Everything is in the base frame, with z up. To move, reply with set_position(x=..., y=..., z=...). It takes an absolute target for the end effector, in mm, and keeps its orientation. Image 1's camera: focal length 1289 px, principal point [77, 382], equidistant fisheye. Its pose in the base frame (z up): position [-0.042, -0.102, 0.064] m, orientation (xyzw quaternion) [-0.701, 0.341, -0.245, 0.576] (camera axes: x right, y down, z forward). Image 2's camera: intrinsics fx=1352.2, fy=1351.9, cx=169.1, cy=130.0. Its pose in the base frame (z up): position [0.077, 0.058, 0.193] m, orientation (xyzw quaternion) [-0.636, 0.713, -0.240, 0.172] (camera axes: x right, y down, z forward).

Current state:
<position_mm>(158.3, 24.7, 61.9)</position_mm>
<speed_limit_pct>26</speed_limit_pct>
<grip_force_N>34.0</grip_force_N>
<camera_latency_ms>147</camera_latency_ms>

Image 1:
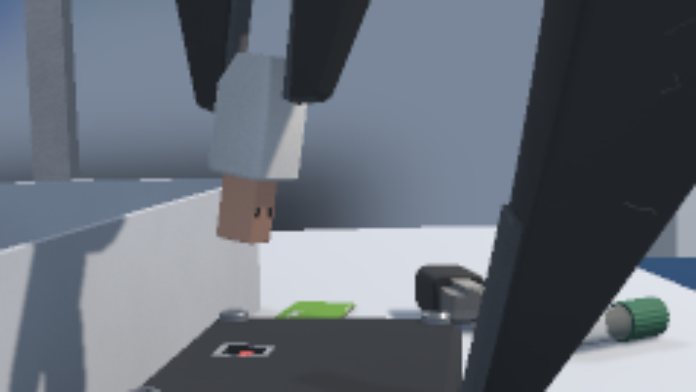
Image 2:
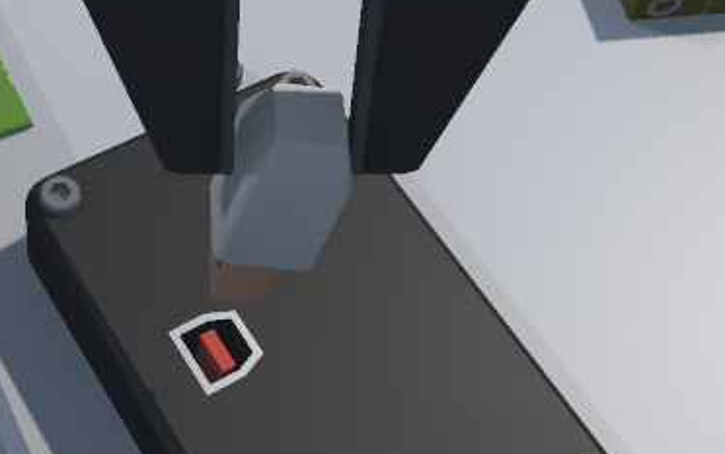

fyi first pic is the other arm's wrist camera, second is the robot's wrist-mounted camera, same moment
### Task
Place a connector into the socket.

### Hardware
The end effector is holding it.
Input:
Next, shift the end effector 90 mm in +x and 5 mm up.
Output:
set_position(x=248.3, y=24.7, z=66.9)
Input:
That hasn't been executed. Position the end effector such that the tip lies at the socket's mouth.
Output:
set_position(x=158.0, y=25.3, z=41.0)
